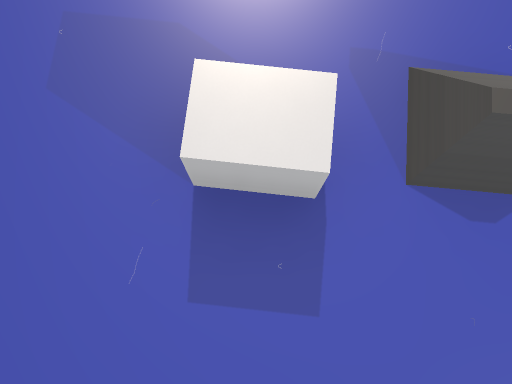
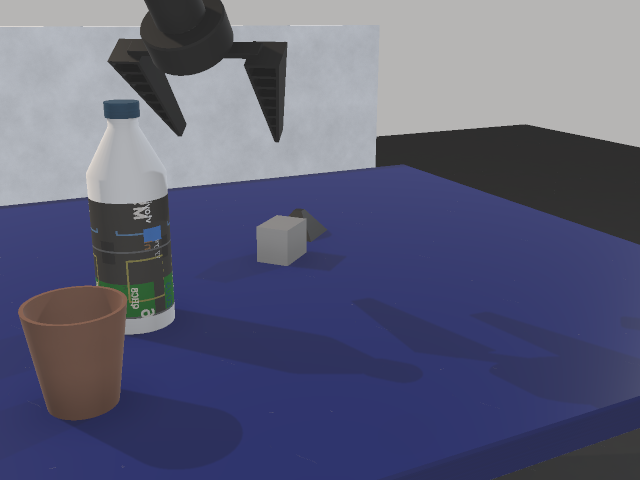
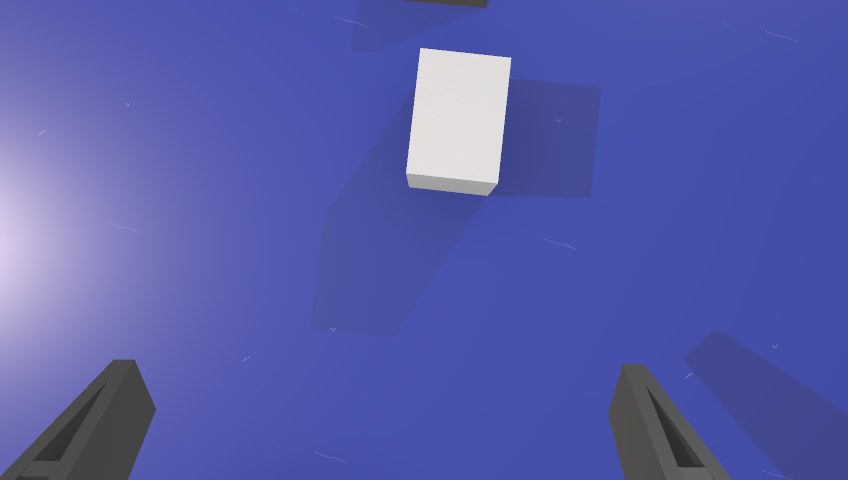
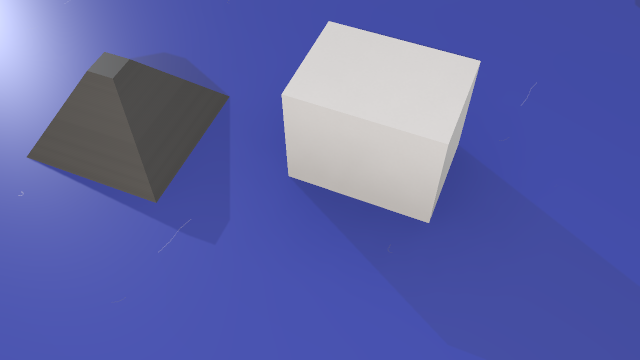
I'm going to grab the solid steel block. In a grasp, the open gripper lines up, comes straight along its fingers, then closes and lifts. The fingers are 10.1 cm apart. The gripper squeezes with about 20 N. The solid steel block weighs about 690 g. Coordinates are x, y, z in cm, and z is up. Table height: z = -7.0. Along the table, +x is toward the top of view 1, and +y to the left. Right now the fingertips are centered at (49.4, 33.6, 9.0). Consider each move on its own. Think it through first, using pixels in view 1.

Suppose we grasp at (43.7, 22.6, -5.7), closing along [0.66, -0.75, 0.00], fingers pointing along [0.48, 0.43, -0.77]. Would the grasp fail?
Open fingertips: (213, 303) and (395, 141)
Their height above the table: 1.3 cm
Way in: clear.
The fingers overlap it by 0.1 cm from their tips.
They only catch its edge, so the first finger pushes it aside.
Answer: Yes.

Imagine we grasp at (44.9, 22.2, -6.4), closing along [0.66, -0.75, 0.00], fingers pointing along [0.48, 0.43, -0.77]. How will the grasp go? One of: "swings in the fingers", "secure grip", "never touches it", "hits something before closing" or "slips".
Open fingertips: (225, 274) and (398, 120)
Their height above the table: 0.6 cm
Way in: a finger hits the pyramid at (460, 139).
Answer: hits something before closing

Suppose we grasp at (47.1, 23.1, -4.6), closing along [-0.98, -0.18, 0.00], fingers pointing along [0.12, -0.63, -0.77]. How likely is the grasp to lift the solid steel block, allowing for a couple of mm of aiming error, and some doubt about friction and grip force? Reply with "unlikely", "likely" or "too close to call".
Open fingertips: (272, 21) and (322, 256)
Their height above the table: 2.4 cm
Way in: clear.
The fingers overlap it by 3.1 cm from their tips.
Width at the pads: 4.9 cm
Once gripped, the pads press on it head-on.
Weight: about 690 g
Center of mass: (259, 134)
The pads can hold that.
Answer: likely

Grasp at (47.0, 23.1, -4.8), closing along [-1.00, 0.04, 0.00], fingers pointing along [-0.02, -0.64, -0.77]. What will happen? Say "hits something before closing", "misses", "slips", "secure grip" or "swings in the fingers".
Open fingertips: (294, 261) and (298, 23)
Their height above the table: 2.2 cm
Way in: clear.
The fingers overlap it by 3.3 cm from their tips.
Width at the pads: 4.0 cm
Once gripped, the pads press on it head-on.
Weight: about 690 g
Center of mass: (259, 134)
The pads can hold that.
Answer: secure grip
